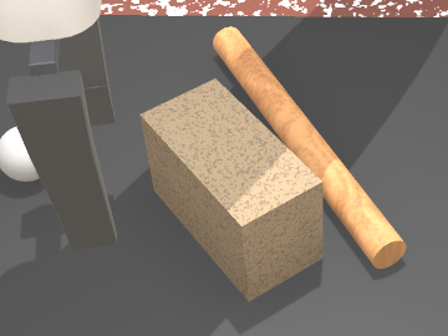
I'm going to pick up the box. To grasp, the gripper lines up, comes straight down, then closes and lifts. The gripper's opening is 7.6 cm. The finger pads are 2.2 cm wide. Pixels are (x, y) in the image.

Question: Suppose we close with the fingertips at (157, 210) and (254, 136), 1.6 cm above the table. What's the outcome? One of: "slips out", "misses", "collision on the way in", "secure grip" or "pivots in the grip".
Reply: secure grip
